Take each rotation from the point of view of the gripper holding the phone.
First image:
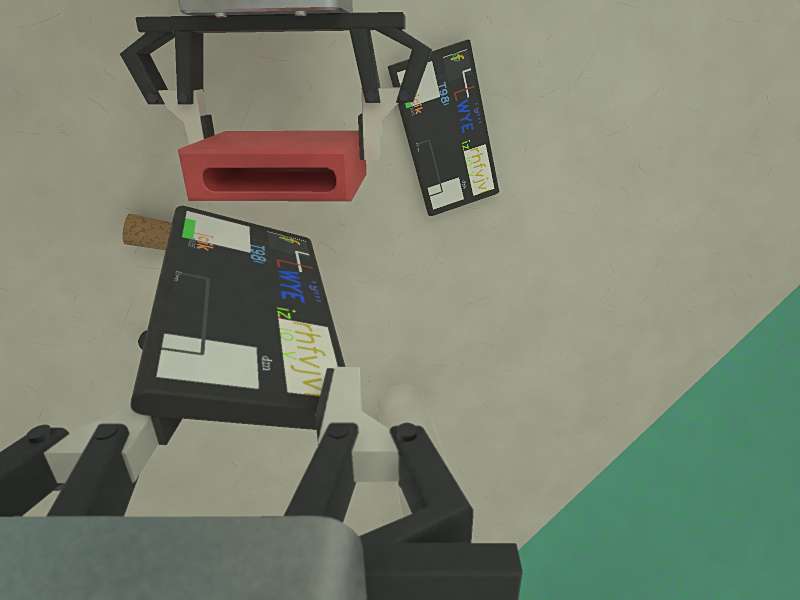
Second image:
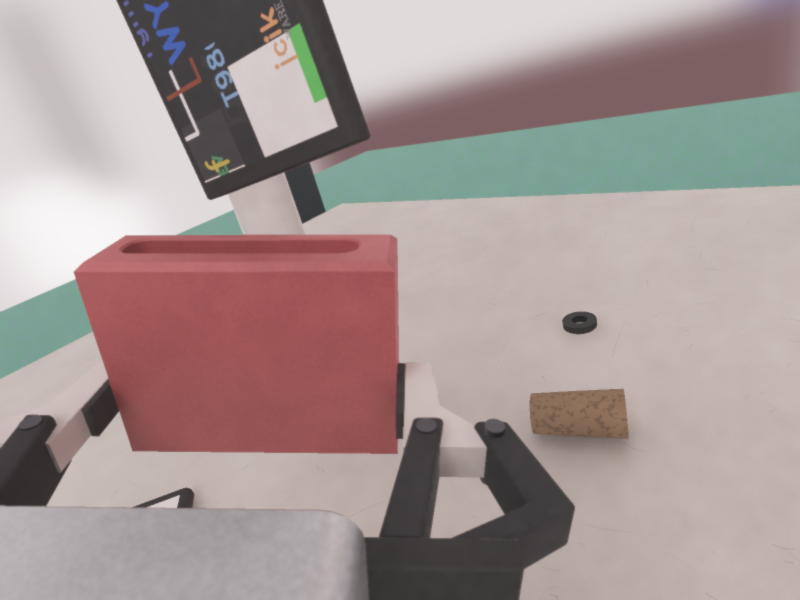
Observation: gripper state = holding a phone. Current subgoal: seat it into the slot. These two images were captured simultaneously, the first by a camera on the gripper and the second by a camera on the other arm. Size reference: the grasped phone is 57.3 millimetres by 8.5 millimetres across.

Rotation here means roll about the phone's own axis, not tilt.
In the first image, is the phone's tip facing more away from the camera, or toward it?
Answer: Away
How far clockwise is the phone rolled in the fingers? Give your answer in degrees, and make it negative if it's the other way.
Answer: 25.0
